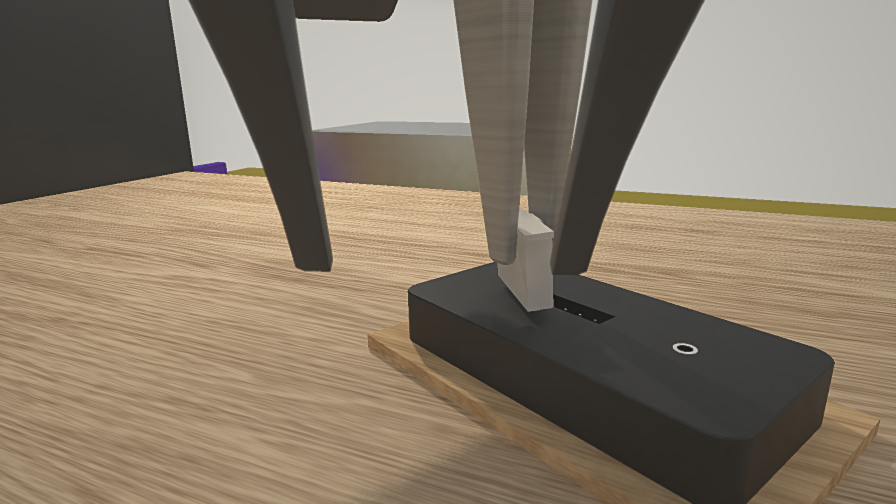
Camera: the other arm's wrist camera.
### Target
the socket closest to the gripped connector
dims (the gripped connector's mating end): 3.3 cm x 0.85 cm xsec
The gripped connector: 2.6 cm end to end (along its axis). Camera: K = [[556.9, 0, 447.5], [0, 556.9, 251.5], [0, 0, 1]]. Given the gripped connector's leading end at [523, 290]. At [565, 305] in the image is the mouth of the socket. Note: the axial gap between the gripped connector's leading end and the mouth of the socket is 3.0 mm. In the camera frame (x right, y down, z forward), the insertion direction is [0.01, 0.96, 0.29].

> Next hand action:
Swing the gripped connector's top 3° right and 3° away from the camera, pivoting on its bottom. Turn it 28° counterclockwise, as seen from its top. Shift the gripped connector 14.4 mm right and 3.3 mm towards the camera. Then slide it straight in.

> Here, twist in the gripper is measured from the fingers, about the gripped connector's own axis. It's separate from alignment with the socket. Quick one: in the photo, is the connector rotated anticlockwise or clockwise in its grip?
It's rotated clockwise in its grip.

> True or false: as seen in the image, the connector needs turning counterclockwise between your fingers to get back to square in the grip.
True
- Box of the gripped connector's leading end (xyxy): [498, 272, 553, 312]
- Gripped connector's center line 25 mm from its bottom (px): [521, 221]
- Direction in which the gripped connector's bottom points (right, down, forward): [0.08, 0.94, 0.33]
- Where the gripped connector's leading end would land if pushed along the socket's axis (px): [523, 299]
